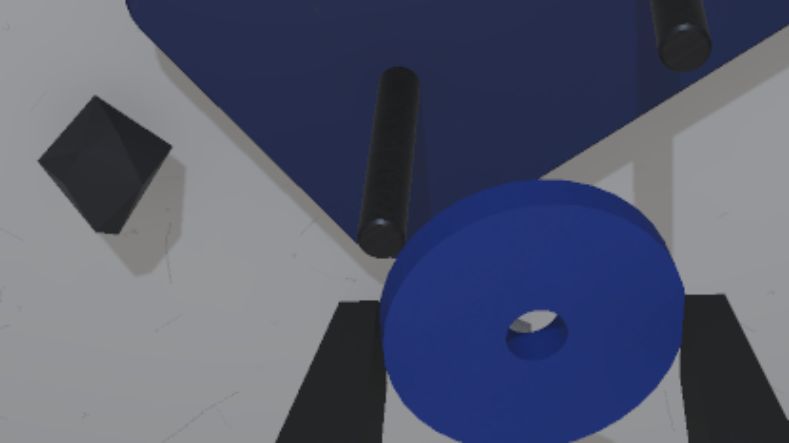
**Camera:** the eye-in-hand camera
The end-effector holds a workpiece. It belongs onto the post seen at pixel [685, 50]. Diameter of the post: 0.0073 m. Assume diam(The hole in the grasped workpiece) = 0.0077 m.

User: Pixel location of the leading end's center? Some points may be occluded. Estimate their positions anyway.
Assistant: (528, 307)

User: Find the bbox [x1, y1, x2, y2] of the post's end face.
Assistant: [662, 29, 708, 70]

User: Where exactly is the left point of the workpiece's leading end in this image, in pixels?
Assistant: (381, 338)

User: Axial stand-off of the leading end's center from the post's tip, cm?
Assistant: 3.40 cm

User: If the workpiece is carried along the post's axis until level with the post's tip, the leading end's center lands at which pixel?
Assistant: (526, 159)

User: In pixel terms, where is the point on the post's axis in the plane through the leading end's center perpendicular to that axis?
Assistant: (712, 192)

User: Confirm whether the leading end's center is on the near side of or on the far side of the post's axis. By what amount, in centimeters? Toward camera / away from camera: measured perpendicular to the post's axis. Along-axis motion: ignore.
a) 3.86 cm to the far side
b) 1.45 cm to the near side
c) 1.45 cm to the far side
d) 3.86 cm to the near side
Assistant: c

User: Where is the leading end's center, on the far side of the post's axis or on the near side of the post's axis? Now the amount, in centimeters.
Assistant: 1.45 cm to the far side

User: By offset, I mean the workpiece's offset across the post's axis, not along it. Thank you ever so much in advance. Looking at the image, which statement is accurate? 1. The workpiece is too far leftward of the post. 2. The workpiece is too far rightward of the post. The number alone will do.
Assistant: 1

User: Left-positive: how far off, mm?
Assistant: 23.5 mm

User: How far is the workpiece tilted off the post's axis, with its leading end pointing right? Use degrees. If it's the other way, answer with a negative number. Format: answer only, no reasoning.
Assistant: -10

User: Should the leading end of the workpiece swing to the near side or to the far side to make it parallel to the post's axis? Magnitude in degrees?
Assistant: 1° to the near side

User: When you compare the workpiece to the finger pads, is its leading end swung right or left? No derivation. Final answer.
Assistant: Left
